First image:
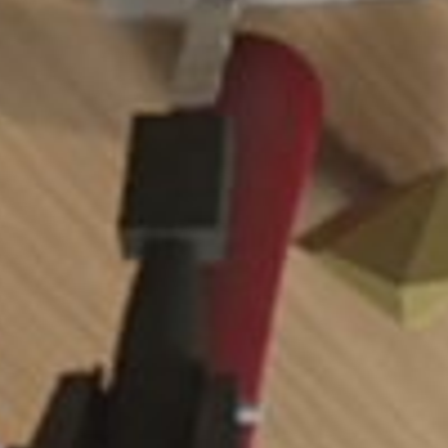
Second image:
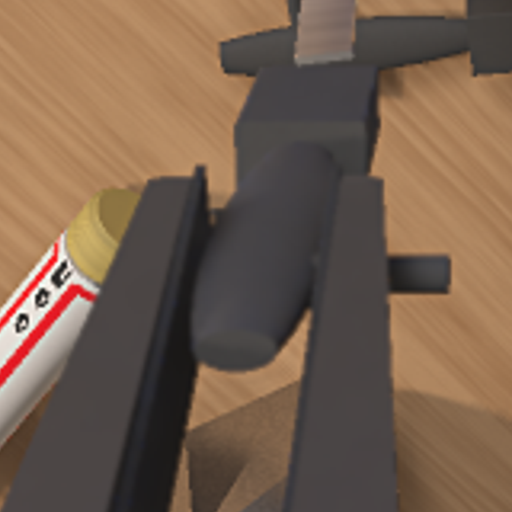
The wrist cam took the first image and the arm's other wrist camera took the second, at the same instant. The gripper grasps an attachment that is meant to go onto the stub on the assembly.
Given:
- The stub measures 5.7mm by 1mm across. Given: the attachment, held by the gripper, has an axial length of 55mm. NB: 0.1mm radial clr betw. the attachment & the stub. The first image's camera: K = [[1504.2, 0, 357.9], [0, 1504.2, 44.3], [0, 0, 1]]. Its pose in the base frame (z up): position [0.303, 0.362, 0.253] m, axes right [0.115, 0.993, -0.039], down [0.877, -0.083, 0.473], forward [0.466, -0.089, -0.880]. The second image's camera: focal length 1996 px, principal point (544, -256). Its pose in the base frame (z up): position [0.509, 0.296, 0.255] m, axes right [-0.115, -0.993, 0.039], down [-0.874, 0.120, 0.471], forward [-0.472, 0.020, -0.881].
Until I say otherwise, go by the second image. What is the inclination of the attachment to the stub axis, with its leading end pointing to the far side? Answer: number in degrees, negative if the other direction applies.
+20.0
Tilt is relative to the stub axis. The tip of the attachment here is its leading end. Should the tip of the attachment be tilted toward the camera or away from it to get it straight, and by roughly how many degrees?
Toward the camera, 20.0°
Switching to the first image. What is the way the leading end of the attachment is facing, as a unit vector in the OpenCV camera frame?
[0.01, -0.75, 0.66]
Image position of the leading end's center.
(183, 128)
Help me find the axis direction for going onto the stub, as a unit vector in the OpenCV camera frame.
[0.04, -0.47, 0.88]
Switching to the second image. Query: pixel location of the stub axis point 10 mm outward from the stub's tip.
(317, 123)
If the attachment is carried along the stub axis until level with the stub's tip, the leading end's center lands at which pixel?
(323, 58)
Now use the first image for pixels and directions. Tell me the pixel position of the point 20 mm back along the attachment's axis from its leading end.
(167, 272)
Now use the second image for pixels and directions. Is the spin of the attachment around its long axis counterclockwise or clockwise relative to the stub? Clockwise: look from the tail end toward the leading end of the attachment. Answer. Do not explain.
clockwise
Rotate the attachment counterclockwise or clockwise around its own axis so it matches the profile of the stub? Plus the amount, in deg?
7.0° counterclockwise
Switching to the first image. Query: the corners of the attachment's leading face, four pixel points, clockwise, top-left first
(131, 109), (229, 110), (233, 145), (137, 145)
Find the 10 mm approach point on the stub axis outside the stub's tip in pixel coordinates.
(178, 145)
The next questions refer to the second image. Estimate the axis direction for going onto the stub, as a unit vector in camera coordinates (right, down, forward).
[-0.04, -0.47, 0.88]
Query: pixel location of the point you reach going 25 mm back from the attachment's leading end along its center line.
(288, 193)
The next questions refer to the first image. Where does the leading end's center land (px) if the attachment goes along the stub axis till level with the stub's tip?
(190, 100)
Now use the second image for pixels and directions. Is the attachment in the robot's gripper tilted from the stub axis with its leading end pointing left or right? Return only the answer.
right
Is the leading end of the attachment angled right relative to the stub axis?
yes
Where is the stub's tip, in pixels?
(324, 57)
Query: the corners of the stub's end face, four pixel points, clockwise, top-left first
(294, 57), (352, 50), (353, 58), (296, 65)
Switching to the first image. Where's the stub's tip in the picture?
(190, 101)
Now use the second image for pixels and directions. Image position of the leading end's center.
(320, 99)
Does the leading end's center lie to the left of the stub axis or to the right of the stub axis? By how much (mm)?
0 mm
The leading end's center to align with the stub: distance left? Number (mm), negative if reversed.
0
